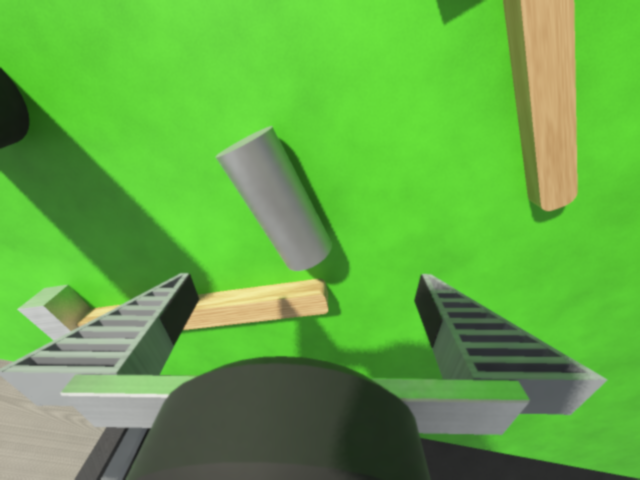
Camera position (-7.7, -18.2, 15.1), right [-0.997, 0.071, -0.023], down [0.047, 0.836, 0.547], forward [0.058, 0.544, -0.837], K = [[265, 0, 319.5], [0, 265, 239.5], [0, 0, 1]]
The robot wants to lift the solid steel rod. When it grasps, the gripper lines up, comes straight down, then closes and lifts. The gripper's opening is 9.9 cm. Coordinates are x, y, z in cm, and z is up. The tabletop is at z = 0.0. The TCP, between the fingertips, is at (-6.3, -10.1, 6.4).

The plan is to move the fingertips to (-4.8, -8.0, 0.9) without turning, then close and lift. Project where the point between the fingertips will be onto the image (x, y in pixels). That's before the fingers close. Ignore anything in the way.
(291, 254)

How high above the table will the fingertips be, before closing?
0.9 cm

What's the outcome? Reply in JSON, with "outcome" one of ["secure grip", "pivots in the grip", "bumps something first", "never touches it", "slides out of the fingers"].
{"outcome": "slides out of the fingers"}
